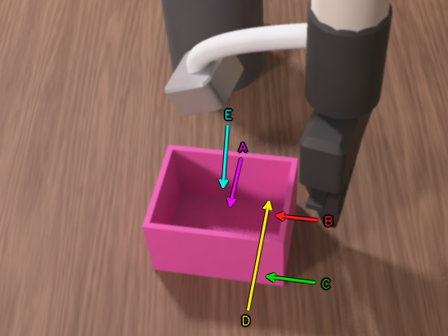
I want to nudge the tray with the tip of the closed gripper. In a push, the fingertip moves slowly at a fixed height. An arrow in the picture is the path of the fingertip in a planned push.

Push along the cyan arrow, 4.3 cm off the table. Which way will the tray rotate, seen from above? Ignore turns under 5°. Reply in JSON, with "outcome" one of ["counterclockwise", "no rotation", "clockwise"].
{"outcome": "no rotation"}
